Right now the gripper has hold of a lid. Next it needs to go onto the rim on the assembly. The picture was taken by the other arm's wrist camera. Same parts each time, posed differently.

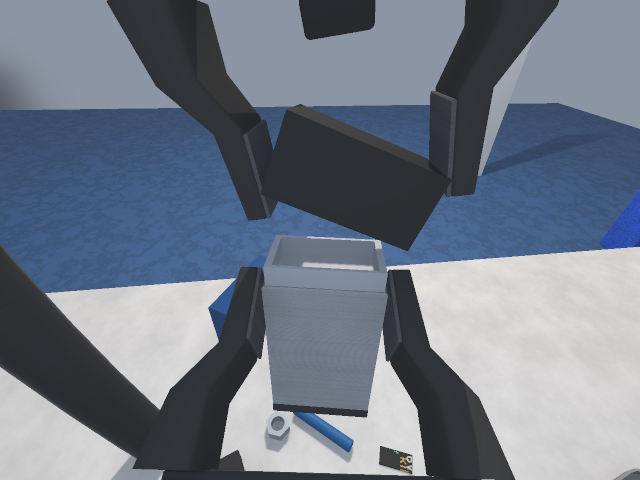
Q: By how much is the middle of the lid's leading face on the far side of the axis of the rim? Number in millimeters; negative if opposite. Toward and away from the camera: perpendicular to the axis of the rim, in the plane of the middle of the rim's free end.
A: 0.5
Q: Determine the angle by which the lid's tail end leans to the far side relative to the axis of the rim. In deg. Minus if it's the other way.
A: 3
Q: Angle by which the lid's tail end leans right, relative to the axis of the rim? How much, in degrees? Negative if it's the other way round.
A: 20
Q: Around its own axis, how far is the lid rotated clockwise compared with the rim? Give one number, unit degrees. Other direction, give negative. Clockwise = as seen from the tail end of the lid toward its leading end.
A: 1
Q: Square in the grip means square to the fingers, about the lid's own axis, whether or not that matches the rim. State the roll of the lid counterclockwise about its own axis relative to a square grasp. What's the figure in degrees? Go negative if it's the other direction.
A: 1
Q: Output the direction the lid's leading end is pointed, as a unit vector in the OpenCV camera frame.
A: [-0.36, 0.82, 0.45]

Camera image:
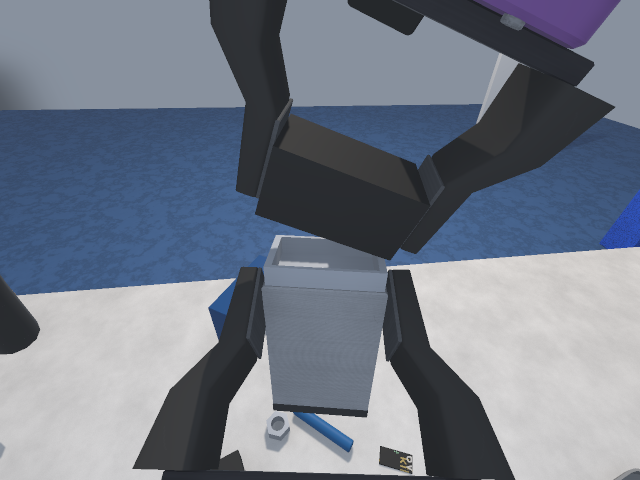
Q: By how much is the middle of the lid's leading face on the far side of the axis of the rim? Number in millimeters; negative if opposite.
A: 6.1
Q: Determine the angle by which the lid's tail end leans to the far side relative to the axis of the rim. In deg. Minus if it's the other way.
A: -11
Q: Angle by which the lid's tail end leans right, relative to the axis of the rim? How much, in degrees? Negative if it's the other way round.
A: 19
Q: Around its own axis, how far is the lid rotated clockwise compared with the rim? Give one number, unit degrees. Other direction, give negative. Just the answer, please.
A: 0
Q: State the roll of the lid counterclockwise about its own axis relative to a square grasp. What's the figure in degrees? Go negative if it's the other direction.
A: 0
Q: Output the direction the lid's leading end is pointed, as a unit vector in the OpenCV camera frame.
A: [-0.34, 0.70, 0.62]

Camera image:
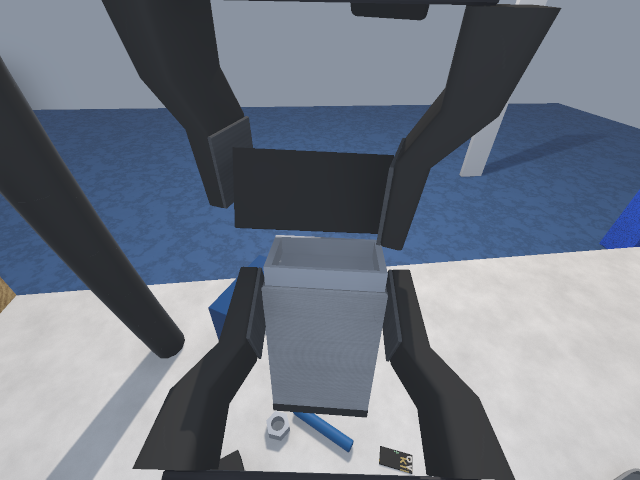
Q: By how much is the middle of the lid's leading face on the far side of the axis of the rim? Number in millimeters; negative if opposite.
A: 3.4
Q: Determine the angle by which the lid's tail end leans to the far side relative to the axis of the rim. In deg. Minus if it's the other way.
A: 15
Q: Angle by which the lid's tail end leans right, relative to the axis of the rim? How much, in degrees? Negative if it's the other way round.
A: 1
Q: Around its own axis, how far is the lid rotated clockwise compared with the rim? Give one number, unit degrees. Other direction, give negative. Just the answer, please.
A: -4
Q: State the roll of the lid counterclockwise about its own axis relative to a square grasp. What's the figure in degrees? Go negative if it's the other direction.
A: 19
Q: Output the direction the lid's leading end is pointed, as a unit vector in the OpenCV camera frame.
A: [-0.05, 0.96, 0.26]

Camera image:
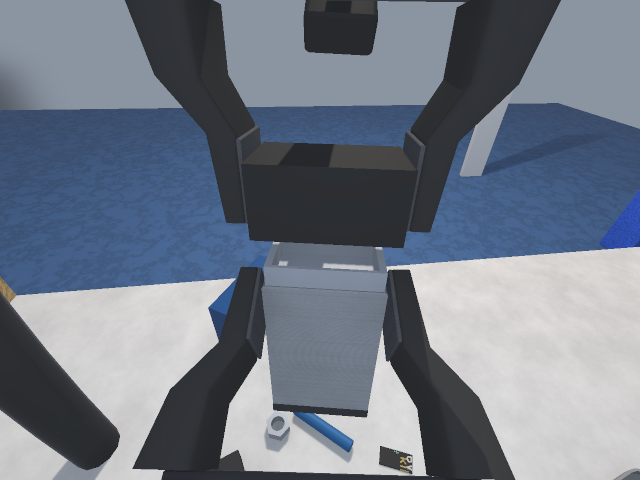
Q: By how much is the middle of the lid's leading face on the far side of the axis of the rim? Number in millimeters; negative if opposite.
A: 0.0
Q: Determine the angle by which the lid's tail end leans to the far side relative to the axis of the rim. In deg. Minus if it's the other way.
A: 0
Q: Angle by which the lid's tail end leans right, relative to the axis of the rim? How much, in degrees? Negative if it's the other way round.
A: 0
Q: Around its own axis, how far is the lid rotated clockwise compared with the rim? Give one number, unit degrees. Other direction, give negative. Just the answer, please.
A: 0
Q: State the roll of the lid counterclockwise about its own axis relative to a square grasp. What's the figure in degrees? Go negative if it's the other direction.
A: 0
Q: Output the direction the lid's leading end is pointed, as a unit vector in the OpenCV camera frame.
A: [-0.02, 0.86, 0.50]

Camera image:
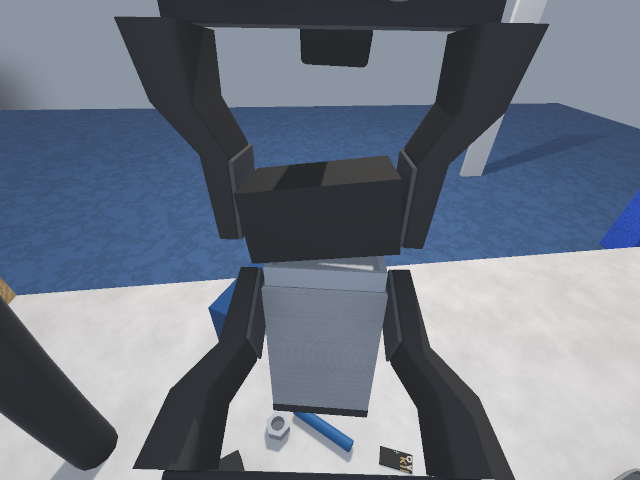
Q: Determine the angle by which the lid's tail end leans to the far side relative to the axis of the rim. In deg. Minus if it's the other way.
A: 2
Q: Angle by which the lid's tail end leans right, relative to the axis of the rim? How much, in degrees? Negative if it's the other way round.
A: -8
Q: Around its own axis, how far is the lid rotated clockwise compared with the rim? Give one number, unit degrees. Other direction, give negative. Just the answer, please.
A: 0
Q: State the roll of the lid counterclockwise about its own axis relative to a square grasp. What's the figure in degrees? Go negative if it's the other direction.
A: 0
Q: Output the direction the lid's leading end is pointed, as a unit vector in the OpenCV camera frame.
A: [0.11, 0.87, 0.47]
